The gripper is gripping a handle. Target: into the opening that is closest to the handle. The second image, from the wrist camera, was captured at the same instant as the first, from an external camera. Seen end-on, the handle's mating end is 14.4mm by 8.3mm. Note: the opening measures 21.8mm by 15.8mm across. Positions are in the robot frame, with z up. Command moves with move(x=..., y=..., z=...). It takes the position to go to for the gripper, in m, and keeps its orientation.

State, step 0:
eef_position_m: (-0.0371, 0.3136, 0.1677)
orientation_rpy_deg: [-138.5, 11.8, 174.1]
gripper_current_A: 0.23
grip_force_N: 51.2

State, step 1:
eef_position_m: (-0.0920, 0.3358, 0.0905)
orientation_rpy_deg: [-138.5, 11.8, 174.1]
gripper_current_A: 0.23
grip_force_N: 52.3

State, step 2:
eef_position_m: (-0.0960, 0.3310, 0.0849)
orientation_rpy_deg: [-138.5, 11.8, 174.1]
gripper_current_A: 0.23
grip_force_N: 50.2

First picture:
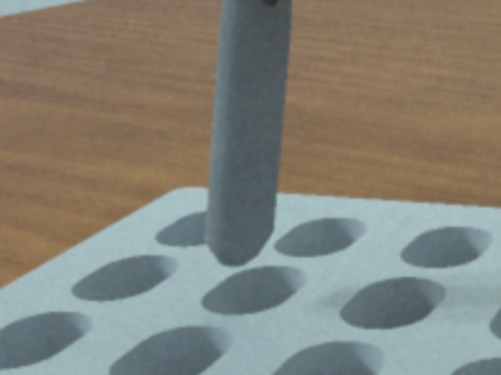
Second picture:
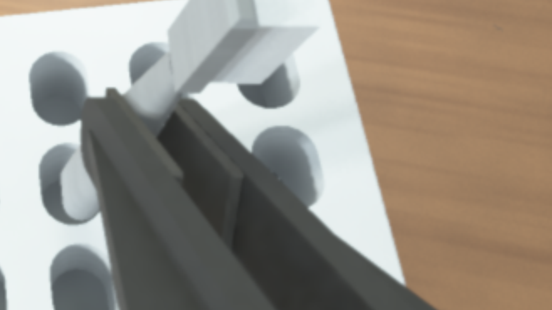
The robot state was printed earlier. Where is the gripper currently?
(-0.0960, 0.3310, 0.0849)
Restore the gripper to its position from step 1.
move(x=-0.0920, y=0.3358, z=0.0905)
